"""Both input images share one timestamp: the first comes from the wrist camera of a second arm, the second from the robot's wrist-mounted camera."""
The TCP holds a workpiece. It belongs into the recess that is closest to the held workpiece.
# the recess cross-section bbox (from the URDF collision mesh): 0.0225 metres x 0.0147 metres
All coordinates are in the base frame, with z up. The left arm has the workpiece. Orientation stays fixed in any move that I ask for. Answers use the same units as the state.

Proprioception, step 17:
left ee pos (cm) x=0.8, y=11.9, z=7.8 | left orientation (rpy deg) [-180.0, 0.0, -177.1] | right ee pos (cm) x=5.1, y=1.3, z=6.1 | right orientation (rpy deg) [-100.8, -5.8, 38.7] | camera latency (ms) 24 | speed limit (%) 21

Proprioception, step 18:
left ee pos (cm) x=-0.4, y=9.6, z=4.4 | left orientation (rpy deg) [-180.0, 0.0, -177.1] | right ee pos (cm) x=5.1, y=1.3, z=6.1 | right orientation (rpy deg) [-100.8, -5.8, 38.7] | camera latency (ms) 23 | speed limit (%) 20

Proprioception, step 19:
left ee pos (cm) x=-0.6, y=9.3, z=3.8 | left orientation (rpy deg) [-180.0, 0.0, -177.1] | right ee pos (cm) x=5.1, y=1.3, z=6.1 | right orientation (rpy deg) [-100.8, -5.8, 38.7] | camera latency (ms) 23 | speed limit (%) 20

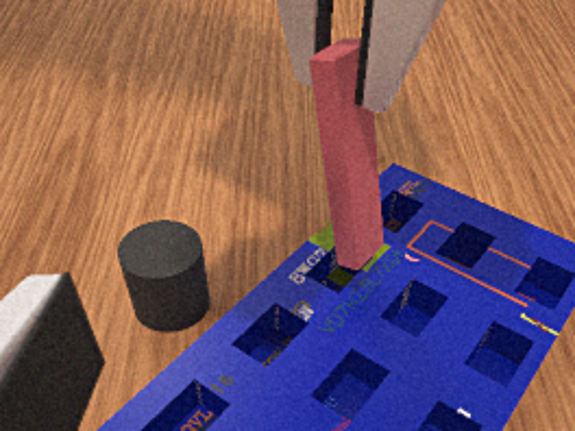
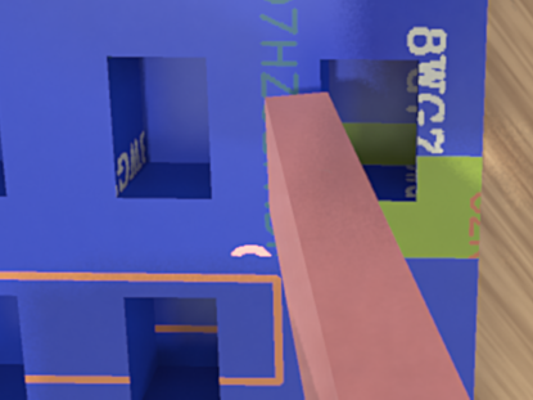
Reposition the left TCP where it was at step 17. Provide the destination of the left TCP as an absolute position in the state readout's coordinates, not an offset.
x=0.8, y=11.9, z=7.8

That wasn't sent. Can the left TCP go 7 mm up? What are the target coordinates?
x=-0.6, y=9.3, z=4.5
